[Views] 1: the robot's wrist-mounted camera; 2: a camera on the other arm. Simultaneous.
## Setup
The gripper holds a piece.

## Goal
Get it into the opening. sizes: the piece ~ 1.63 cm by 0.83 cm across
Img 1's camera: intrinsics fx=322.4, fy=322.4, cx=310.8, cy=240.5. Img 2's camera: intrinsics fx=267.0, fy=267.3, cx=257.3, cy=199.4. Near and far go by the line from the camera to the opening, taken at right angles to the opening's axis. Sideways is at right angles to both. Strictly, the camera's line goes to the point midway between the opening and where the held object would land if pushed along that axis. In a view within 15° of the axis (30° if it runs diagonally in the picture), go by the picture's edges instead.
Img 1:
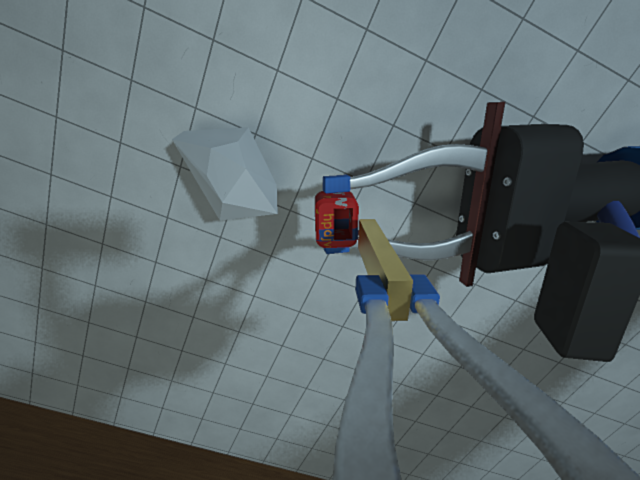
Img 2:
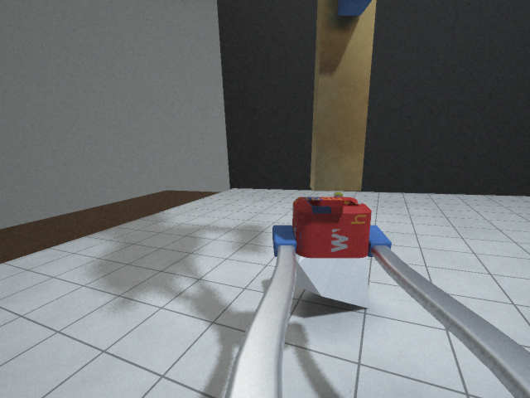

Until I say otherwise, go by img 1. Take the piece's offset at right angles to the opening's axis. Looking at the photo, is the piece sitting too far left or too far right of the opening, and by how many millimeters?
Too far right, 9.9 mm

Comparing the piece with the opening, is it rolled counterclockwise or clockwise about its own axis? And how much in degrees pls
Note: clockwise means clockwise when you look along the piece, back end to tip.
2° clockwise

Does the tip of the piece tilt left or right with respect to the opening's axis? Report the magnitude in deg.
0°

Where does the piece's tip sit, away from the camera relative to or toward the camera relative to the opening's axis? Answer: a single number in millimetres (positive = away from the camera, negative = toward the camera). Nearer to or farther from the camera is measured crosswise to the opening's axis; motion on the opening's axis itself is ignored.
6.9

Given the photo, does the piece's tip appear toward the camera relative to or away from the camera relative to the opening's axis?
away

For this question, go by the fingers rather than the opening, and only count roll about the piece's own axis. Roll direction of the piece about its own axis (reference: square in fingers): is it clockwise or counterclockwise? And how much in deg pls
0°

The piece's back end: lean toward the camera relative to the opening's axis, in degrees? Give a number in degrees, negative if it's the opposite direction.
0

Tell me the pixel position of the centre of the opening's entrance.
(343, 224)

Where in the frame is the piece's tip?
(366, 233)

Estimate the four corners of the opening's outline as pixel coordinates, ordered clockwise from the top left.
(333, 208), (352, 208), (352, 239), (333, 240)

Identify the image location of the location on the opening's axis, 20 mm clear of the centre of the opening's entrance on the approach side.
(347, 237)

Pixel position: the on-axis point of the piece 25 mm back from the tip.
(375, 252)

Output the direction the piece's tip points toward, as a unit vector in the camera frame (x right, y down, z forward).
[-0.01, -0.37, 0.93]

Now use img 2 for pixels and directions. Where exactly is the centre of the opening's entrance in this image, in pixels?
(332, 203)

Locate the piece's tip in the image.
(334, 189)

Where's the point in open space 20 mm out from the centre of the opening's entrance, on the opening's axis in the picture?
(335, 154)

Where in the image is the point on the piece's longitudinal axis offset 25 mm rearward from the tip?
(338, 117)

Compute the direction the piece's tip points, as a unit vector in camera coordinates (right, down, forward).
[0.00, 0.98, 0.20]

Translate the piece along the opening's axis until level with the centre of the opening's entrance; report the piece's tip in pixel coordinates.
(333, 209)

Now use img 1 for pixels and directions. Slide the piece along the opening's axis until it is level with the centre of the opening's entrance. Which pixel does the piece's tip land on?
(363, 228)

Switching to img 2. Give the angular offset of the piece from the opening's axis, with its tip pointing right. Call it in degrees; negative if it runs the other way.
0
